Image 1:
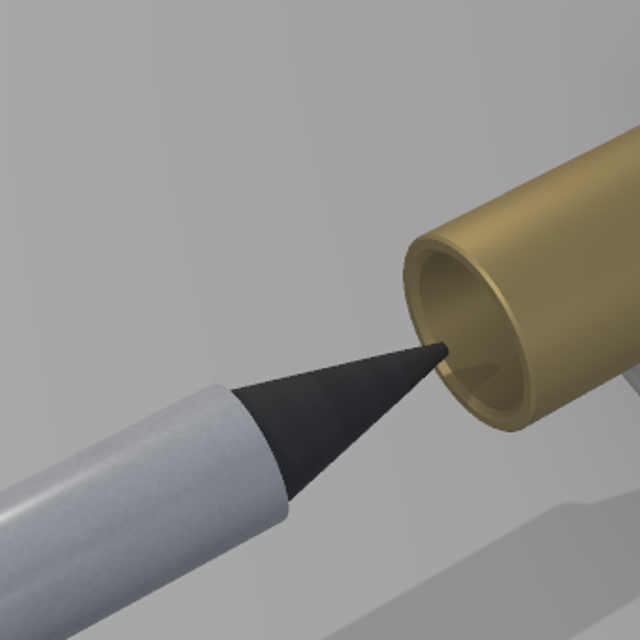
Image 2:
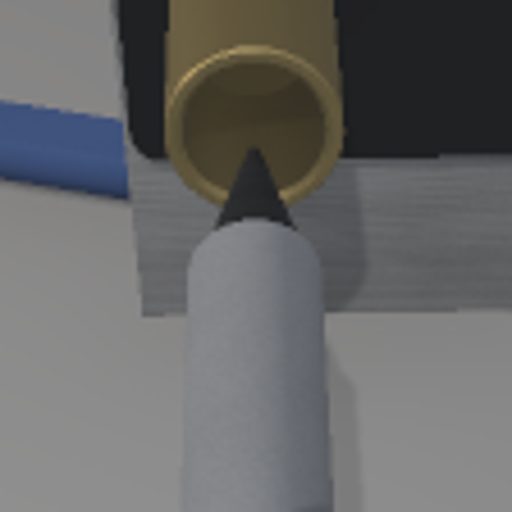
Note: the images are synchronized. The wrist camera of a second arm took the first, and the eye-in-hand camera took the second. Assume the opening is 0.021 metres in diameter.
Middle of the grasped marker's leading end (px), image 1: (444, 348)
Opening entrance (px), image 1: (464, 336)
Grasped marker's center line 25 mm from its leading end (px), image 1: (267, 441)
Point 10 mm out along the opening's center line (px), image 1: (396, 372)
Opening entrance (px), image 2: (254, 136)
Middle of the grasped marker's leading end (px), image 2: (253, 151)
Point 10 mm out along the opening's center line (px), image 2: (254, 178)
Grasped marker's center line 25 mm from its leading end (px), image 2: (254, 263)
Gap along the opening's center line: 2.7 mm
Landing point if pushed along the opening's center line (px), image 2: (253, 140)
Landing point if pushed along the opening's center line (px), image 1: (463, 338)
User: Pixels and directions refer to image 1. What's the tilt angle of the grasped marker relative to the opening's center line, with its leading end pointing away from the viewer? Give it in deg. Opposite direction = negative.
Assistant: 0
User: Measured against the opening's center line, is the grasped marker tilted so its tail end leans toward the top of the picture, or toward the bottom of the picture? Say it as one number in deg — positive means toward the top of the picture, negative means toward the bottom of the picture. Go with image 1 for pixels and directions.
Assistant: 0
